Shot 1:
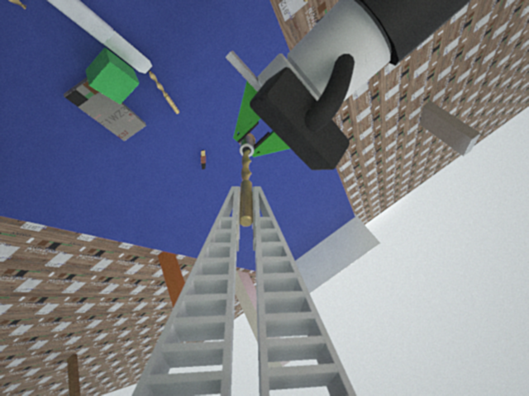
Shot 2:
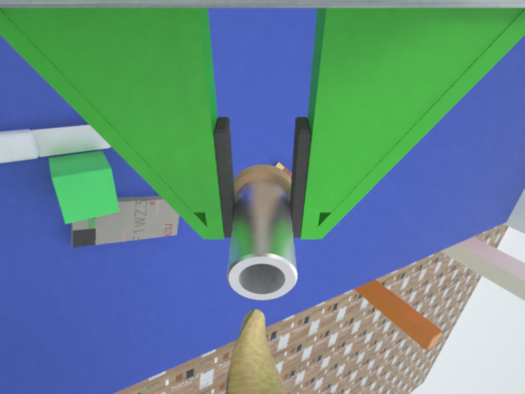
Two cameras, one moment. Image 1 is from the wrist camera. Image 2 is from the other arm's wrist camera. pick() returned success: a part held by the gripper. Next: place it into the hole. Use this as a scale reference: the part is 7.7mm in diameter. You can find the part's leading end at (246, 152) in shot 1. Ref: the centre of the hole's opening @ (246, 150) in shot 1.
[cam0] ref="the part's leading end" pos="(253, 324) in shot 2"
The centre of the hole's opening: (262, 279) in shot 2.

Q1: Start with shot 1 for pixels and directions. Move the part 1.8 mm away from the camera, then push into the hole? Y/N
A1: No. Swing the part's back end 3° toward the camera, pivoting on its leading end. Then make that move, and slide it straight in.
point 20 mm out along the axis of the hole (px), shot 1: (246, 159)
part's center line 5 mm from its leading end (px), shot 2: (254, 358)
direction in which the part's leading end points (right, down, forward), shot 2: [-0.05, -0.61, 0.79]
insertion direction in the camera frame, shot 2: [0.00, -0.59, 0.81]
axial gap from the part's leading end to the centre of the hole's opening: 9.4 mm
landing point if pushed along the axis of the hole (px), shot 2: (255, 274)
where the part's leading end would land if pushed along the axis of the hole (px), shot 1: (246, 148)
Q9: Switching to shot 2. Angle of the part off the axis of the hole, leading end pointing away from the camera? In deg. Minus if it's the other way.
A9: -1
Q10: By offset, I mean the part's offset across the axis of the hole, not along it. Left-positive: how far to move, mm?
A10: -1.2 mm
